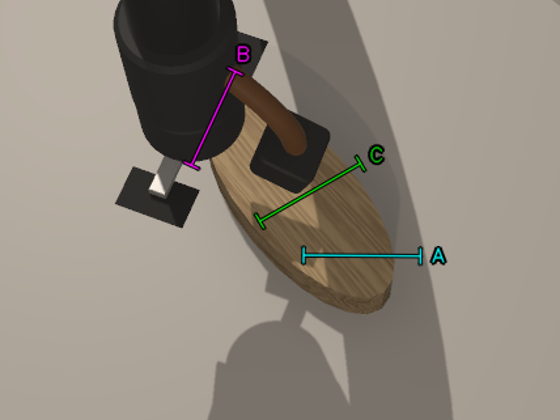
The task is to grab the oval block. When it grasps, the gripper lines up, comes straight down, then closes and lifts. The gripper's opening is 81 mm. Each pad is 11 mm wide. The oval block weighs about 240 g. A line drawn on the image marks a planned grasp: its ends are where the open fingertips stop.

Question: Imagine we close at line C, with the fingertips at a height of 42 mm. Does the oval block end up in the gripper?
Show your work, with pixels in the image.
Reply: Open fingertips: (259, 221) and (360, 163)
Way in: clear.
Between the pads: nothing. They close 7 mm short of it.
Answer: No
